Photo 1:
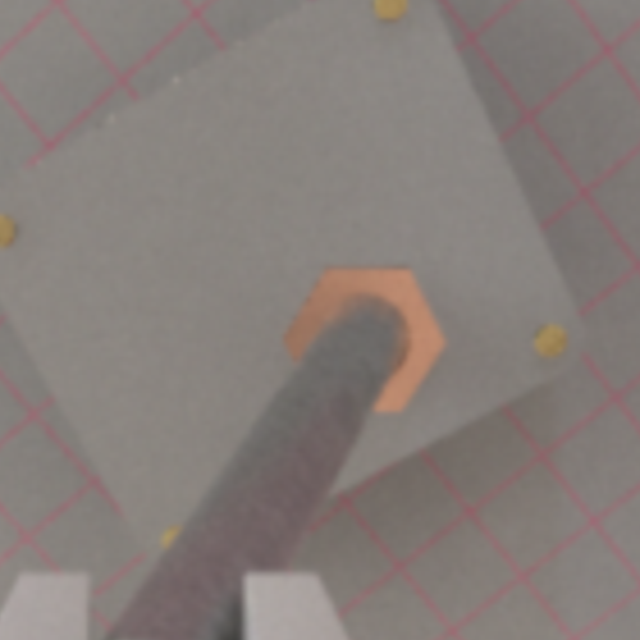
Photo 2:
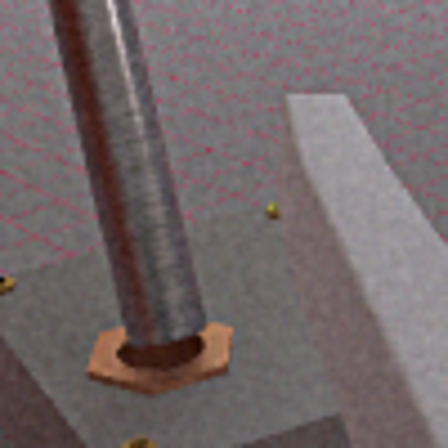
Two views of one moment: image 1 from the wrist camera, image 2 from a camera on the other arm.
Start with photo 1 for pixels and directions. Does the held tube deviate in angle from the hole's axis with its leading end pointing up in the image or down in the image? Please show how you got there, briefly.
Leading end at [366, 334]
50 mm back along its center line: [291, 456]
If it were straight, that would be at [414, 397]
The difference has a component of 62.7 px down in the image
At about 8.09 px/mm, that's 62.7 / 8.09 = 7.8 mm
Its back end leans asin(7.8 / 50) = 9° that way, so its leading end points up in the image
So: Up
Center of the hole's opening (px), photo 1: [364, 341]
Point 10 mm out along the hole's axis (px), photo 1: [372, 352]
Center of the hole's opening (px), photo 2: [161, 348]
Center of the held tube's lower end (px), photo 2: [168, 335]
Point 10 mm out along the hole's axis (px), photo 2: [153, 290]
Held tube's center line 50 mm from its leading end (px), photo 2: [92, 15]
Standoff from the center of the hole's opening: 2.2 mm
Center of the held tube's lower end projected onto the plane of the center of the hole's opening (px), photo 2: [169, 348]
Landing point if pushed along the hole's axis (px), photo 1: [364, 332]
